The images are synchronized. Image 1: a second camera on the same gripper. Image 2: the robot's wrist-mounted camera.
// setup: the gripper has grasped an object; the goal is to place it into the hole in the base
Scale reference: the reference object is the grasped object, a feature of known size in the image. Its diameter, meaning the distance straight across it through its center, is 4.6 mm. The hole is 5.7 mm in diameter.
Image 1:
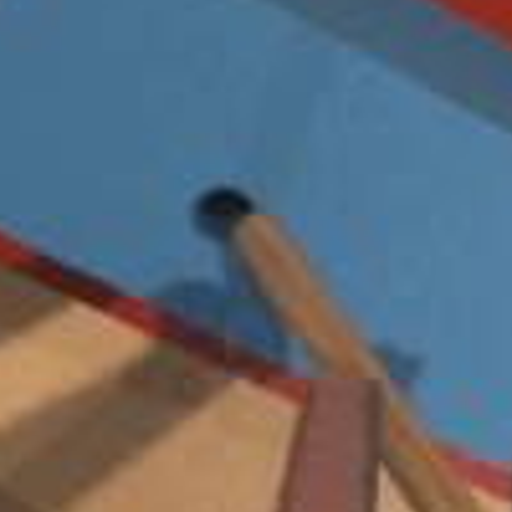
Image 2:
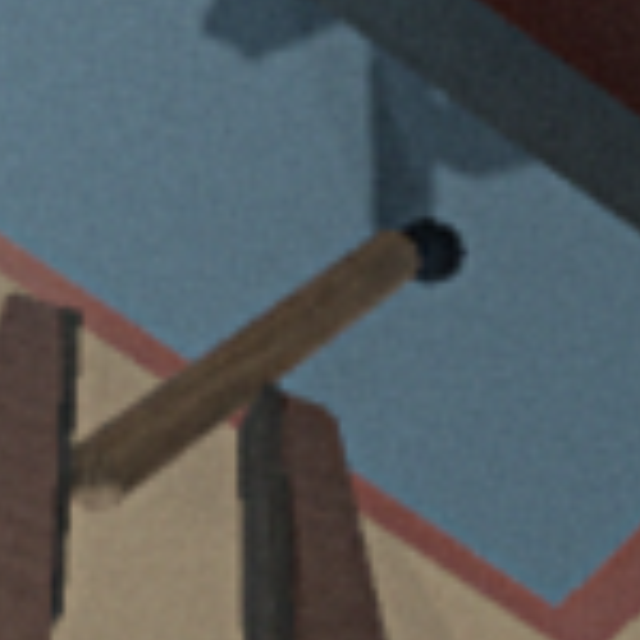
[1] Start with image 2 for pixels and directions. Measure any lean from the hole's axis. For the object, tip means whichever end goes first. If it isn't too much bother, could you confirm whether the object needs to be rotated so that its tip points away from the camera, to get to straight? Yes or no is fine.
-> No
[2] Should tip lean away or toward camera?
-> toward
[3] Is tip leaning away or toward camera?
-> away
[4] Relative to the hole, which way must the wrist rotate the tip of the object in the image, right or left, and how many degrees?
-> Left, 21 degrees
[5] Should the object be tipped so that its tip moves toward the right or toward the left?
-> Its tip should move toward the left.
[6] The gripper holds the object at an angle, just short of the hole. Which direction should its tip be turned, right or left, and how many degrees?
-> Left, 21 degrees
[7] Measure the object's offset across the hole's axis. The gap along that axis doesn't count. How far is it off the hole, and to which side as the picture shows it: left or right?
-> 2.8 mm to the left
